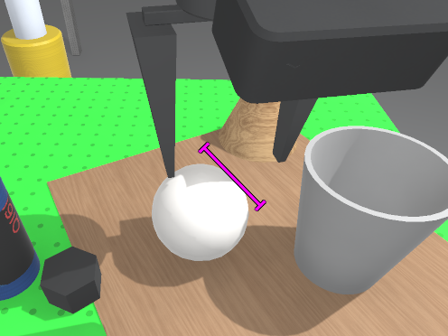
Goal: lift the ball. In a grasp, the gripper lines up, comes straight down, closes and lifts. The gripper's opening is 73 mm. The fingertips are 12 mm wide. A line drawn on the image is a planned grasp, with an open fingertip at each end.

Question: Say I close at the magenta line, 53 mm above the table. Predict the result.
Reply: It slips out as the fingers close.
